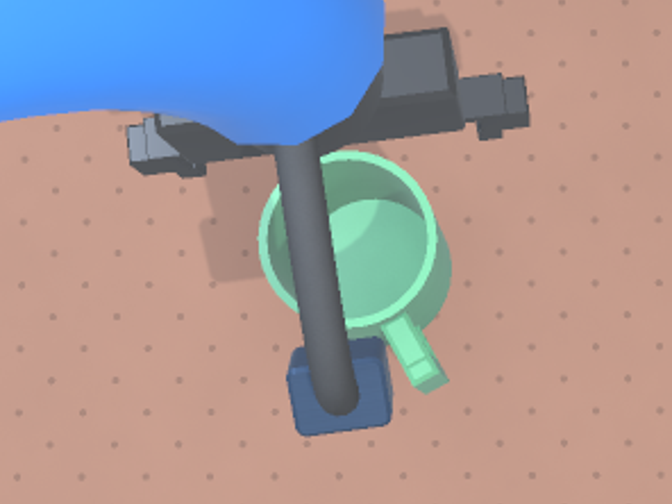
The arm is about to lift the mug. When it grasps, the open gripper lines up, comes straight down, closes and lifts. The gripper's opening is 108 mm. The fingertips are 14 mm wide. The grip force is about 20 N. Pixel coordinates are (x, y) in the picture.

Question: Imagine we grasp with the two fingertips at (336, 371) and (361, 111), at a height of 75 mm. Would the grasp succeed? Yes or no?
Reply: Yes
